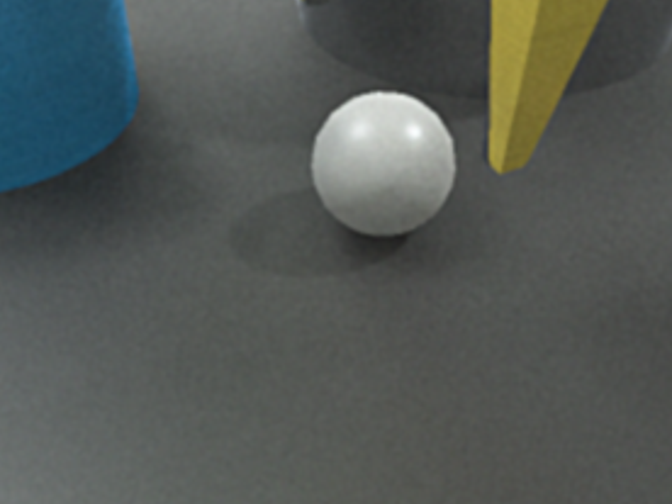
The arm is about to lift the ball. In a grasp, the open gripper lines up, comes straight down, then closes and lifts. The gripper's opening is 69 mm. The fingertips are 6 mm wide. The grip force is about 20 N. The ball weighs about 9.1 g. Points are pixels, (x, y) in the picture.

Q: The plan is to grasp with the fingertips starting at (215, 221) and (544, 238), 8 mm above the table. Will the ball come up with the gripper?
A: No.
